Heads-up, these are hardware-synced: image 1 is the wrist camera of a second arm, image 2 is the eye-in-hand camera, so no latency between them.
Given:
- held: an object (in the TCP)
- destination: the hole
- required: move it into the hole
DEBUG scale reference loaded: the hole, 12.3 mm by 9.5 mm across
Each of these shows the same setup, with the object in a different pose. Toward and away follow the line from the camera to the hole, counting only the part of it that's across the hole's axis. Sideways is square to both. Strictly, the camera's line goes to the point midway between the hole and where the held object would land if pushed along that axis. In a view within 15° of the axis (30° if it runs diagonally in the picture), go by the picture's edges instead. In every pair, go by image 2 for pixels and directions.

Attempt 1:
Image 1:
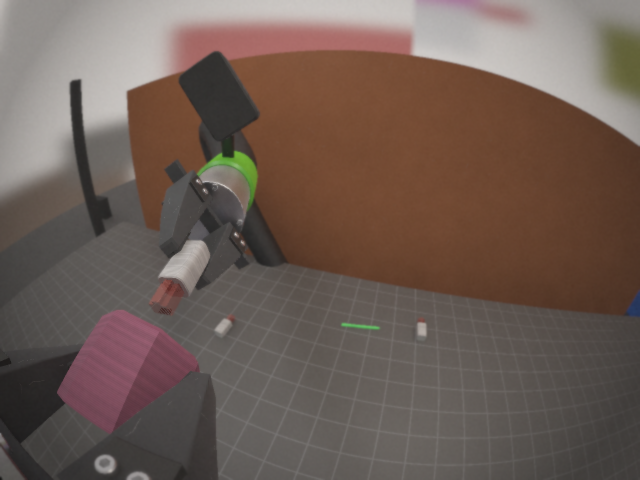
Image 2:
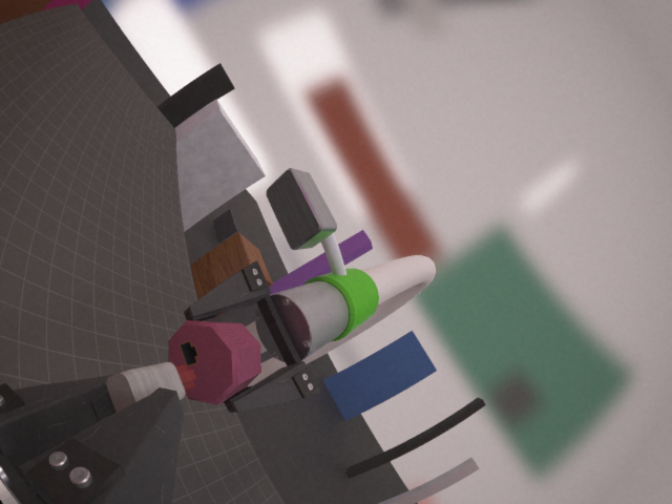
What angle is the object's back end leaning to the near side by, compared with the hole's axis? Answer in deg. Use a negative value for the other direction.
1
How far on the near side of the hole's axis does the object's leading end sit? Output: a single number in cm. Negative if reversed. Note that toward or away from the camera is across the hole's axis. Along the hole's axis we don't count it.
0.77
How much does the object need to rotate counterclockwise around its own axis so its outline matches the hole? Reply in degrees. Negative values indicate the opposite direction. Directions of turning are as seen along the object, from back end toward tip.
0
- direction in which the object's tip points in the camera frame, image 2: [-0.01, 0.24, 0.97]

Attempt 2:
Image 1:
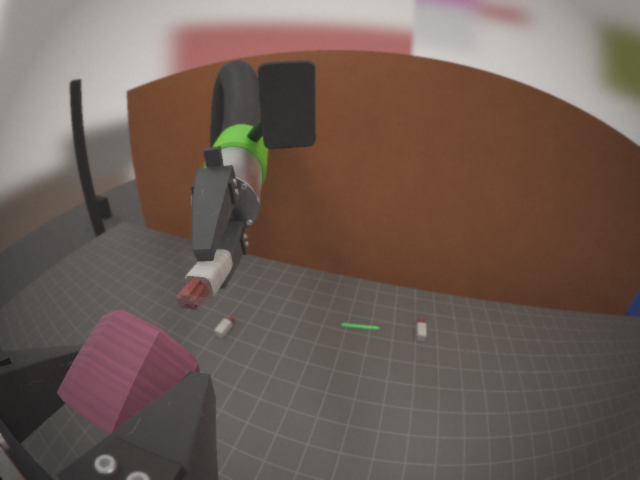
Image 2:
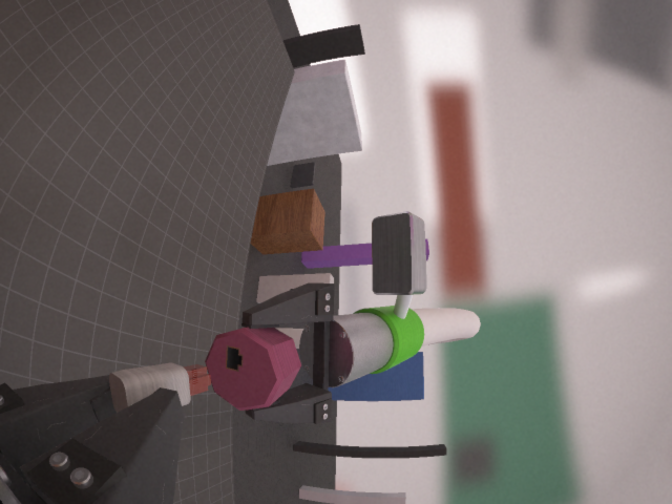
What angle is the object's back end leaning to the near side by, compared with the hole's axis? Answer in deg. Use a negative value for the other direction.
-9
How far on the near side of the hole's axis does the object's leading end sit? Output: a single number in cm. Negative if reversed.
-0.23
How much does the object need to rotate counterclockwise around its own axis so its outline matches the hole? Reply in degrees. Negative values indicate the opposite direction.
-4
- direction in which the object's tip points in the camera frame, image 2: [0.27, 0.19, 0.95]

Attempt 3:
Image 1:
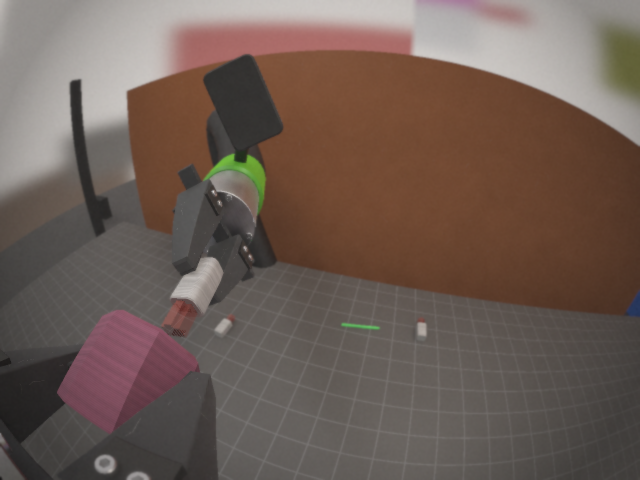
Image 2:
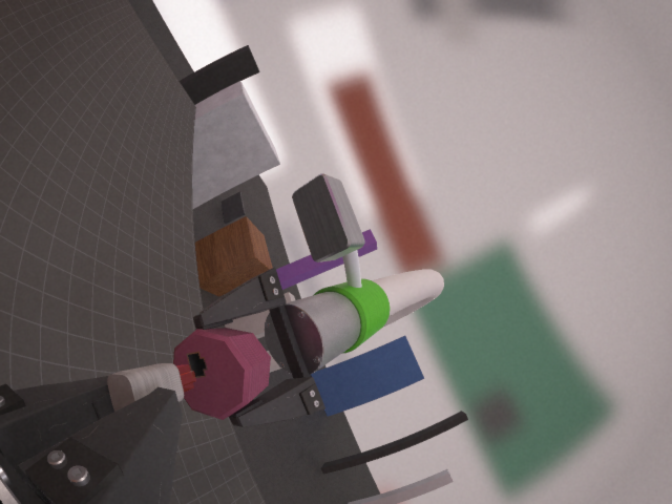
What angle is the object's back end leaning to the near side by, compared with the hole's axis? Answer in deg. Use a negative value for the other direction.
0
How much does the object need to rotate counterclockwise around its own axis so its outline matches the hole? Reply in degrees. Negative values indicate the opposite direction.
5
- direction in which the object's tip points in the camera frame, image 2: [-0.01, 0.24, 0.97]

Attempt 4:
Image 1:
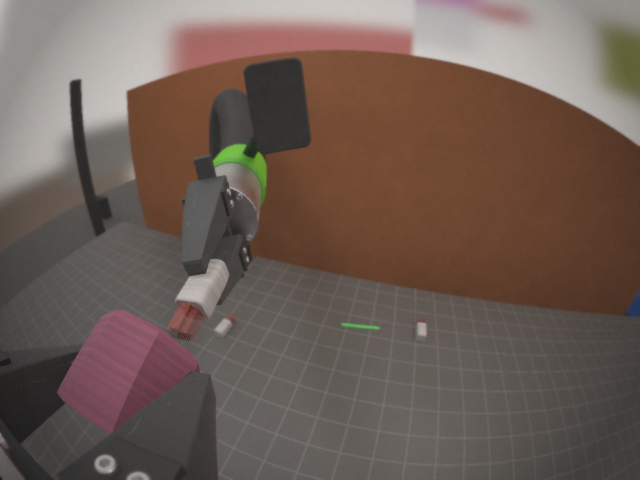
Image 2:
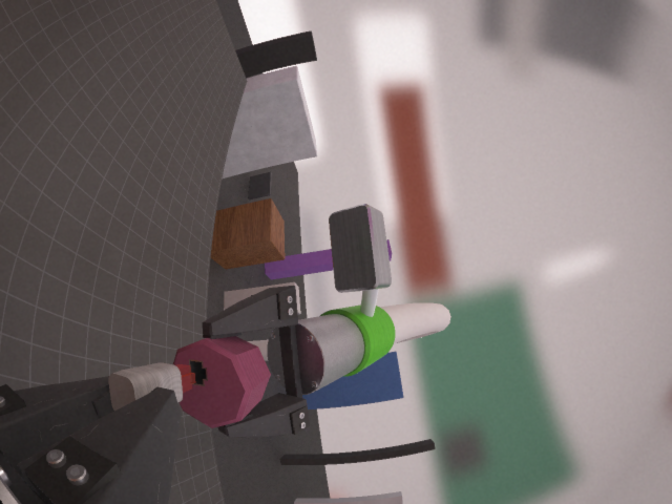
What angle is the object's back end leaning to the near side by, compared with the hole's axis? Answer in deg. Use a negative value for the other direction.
0
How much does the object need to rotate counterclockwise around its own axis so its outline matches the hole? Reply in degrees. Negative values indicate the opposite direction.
0
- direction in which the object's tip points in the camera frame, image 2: [-0.02, 0.24, 0.97]
